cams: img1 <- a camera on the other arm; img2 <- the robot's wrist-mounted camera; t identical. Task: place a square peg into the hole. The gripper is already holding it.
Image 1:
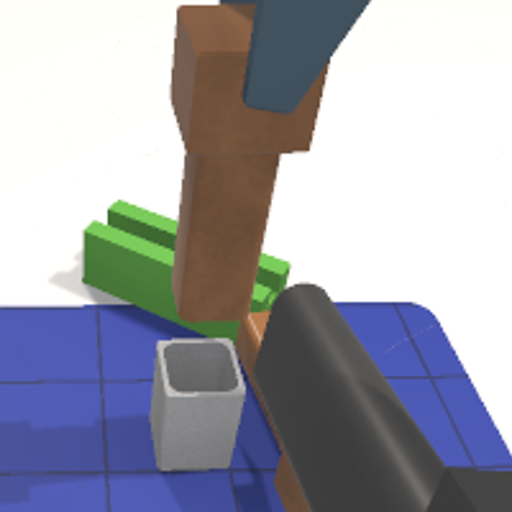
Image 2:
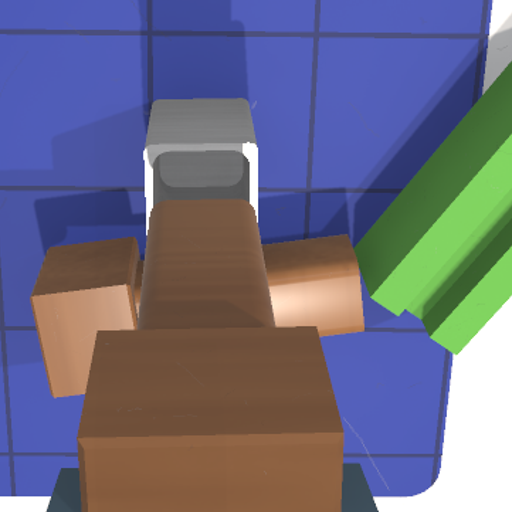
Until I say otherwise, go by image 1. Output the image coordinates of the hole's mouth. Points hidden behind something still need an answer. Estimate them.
[200, 366]

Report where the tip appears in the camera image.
[209, 297]

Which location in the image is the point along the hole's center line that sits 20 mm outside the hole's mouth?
[205, 329]

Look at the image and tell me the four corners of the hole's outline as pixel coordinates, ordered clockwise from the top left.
[161, 343], [227, 341], [240, 390], [170, 393]

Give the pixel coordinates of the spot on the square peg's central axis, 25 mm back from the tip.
[217, 242]

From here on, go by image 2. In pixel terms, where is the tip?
[203, 248]

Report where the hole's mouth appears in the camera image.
[201, 196]

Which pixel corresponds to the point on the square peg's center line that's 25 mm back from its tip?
[204, 297]

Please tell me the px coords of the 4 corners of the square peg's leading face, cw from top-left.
[148, 200], [256, 198], [256, 295], [152, 297]

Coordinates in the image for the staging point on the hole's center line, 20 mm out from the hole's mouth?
[202, 225]

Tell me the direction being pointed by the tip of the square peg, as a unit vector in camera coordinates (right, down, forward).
[-0.02, -0.32, 0.95]

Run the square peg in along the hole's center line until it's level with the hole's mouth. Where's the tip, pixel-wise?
[202, 195]

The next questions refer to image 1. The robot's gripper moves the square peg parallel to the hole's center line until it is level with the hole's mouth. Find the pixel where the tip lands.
[198, 366]

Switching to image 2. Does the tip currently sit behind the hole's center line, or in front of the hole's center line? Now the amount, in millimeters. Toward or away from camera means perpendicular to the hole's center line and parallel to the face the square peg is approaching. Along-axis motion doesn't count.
1 mm in front

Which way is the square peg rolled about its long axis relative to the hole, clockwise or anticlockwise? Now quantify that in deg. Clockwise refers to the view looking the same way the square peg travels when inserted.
0 deg

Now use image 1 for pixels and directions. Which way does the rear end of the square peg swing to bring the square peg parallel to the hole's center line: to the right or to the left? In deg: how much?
0 deg

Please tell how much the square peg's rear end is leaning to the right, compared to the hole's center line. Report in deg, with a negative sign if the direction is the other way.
0
